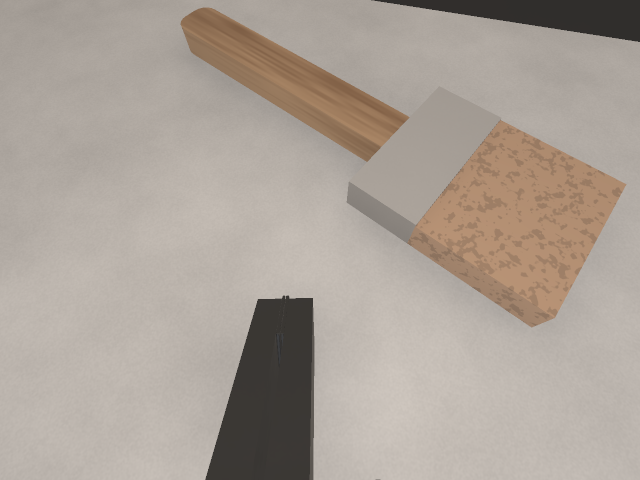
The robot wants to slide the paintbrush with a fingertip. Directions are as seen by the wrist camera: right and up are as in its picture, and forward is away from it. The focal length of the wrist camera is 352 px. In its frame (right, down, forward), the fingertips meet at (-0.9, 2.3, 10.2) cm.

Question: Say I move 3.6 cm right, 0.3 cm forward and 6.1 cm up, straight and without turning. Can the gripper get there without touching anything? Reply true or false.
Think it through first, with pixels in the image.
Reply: Path of the gripper's tip: (287, 318) to (408, 113)
Height above the table: 0.7 cm to 3.1 cm
Nothing is in the way.
Answer: true
